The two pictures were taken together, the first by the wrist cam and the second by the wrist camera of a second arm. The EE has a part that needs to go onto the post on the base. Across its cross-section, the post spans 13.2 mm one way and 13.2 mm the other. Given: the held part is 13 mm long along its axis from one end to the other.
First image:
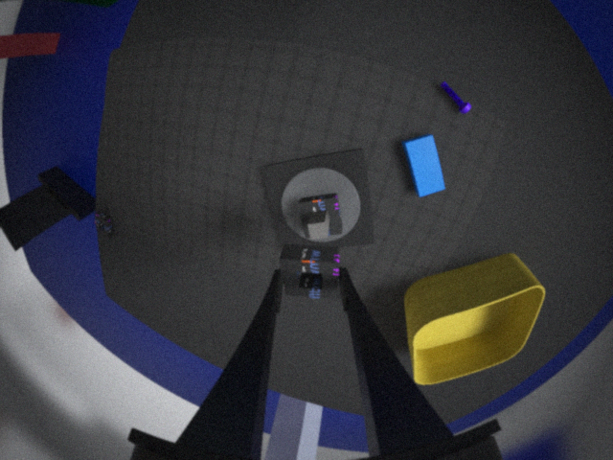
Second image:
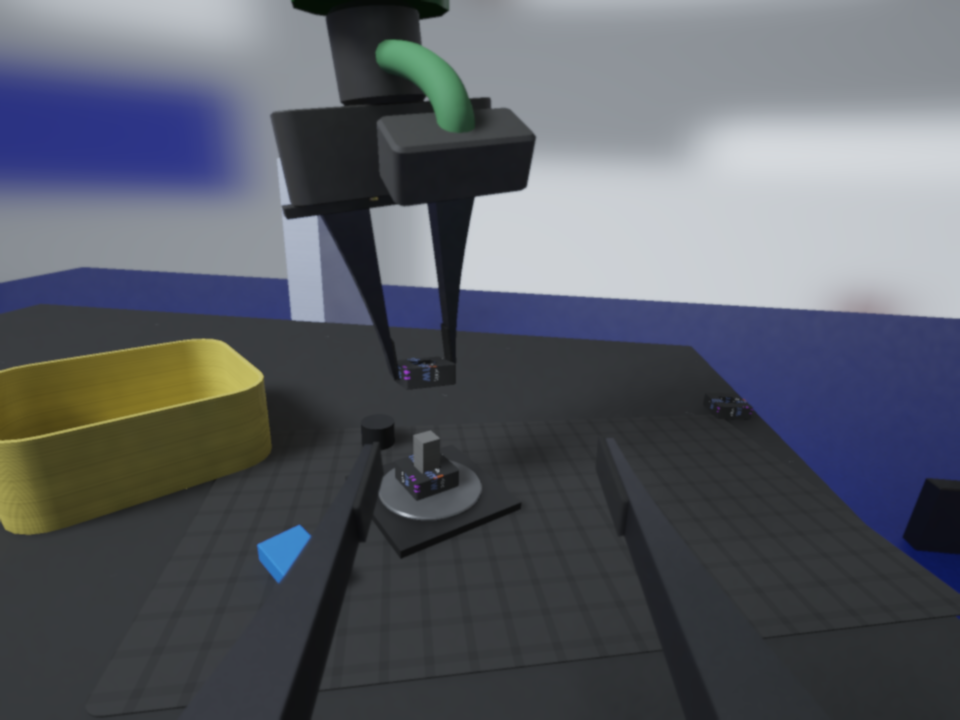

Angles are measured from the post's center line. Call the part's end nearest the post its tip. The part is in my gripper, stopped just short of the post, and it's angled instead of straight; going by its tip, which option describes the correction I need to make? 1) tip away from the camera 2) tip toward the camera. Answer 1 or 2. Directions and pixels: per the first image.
1
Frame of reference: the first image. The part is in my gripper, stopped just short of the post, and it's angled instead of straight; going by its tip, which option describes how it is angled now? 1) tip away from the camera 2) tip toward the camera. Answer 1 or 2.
2
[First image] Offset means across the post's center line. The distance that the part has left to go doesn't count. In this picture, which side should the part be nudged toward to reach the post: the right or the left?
It should be nudged toward the left.
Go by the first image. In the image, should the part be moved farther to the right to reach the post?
No
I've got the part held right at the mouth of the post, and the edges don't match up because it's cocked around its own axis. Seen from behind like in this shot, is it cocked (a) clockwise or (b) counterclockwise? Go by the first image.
a
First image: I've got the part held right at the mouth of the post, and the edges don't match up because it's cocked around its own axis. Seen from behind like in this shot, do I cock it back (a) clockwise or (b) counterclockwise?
b
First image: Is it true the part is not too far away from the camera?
No
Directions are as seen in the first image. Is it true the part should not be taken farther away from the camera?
Yes
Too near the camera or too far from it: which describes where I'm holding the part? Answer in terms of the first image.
Too far from it.
